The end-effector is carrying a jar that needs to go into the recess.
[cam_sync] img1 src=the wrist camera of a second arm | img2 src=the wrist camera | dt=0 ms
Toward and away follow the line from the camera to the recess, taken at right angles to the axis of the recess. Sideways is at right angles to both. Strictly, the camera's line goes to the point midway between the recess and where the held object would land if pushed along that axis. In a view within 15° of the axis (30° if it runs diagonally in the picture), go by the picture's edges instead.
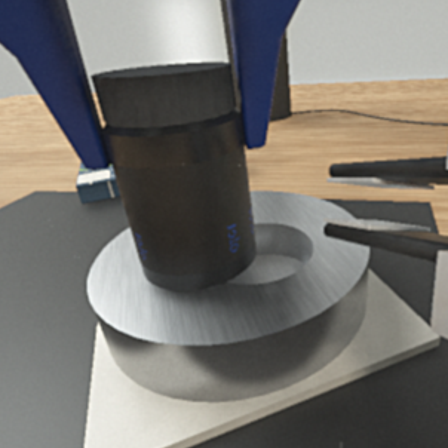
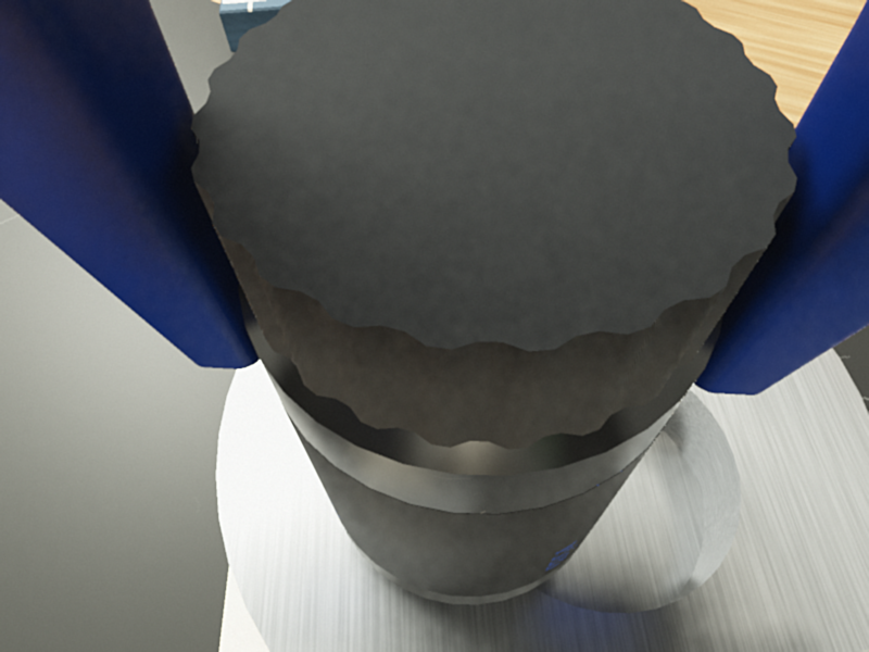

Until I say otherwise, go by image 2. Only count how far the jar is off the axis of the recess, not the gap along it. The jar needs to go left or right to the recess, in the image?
Right
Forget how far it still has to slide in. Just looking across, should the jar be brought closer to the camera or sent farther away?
farther away
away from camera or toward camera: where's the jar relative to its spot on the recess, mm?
toward camera, 7.8 mm
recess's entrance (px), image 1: [257, 249]
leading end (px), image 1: [202, 260]
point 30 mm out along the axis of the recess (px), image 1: [248, 173]
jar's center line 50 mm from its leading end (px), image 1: [173, 118]
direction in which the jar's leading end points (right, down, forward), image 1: [0.06, 0.90, 0.44]
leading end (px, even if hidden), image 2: [464, 465]
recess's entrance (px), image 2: [597, 463]
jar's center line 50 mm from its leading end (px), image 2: [478, 244]
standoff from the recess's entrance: 1.0 mm
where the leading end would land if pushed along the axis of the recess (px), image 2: [464, 467]
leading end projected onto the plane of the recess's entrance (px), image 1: [202, 262]
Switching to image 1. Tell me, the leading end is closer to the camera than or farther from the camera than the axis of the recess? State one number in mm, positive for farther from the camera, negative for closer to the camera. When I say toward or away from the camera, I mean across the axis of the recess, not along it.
-2.4
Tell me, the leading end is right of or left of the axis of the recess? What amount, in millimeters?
left, 20.1 mm
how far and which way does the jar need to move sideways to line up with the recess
20.1 mm right
